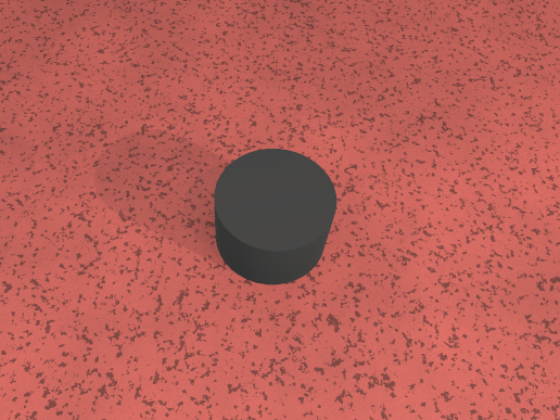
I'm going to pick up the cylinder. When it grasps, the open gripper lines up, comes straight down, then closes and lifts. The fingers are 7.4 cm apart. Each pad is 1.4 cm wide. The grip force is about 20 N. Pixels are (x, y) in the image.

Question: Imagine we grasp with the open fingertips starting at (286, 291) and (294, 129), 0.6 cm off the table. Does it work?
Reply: Yes.
